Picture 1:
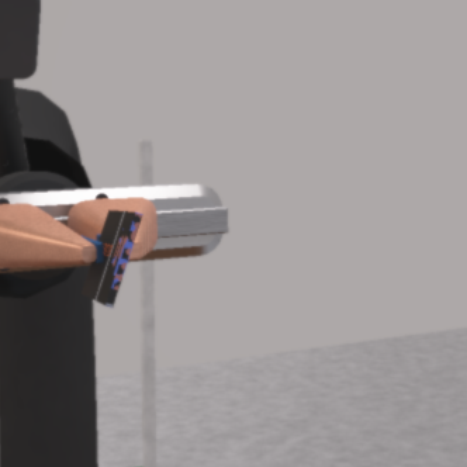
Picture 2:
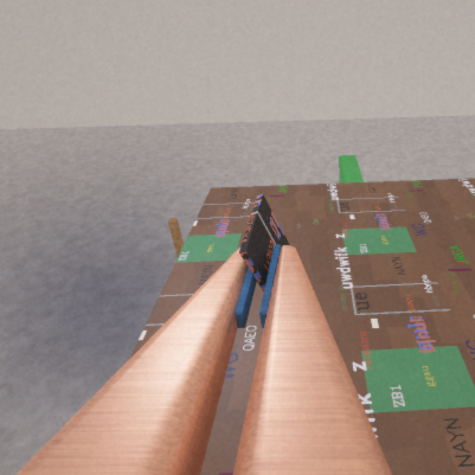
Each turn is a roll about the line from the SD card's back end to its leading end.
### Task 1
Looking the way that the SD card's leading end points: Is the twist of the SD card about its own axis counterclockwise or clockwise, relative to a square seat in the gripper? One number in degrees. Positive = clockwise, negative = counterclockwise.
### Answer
-20

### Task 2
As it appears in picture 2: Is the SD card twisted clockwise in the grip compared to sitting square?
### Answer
No

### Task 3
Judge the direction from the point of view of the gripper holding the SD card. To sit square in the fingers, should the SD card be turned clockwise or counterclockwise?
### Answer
Clockwise
